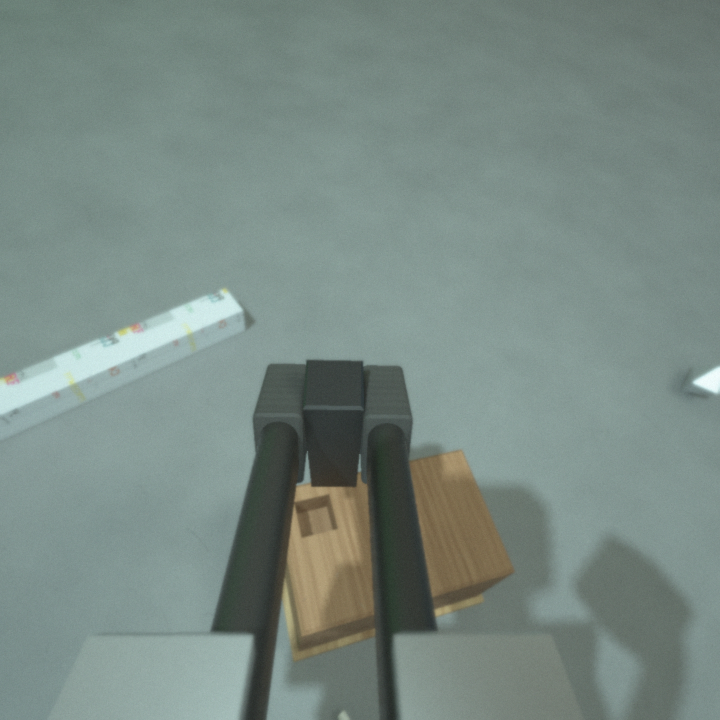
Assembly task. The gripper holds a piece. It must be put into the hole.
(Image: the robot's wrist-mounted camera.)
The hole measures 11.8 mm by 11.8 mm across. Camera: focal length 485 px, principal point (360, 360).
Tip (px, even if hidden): (334, 466)
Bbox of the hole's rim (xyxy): [294, 494, 338, 538]
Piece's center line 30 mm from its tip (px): (334, 407)
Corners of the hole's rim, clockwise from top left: (294, 502), (329, 494), (338, 528), (301, 538)
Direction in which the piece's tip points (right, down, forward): [-0.04, 0.58, 0.81]
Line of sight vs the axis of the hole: 19°
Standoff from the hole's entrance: 41.3 mm
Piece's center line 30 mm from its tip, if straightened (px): (346, 405)
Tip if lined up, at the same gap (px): (324, 460)
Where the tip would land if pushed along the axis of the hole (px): (324, 520)
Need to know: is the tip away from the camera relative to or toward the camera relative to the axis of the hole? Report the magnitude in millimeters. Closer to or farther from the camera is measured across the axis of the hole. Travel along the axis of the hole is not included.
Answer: Toward, 1.1 mm
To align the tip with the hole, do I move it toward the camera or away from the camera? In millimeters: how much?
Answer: Away, 1.1 mm
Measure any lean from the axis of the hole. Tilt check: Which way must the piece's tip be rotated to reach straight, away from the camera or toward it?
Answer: The tip must be rotated 2° toward the camera.
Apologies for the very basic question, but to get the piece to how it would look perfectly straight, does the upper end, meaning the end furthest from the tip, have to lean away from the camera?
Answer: Yes
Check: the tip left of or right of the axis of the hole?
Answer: Right
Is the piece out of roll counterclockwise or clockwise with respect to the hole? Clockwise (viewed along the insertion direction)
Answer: Clockwise
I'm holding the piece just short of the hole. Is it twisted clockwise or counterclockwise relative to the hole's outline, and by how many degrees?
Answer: Clockwise, 16 degrees.
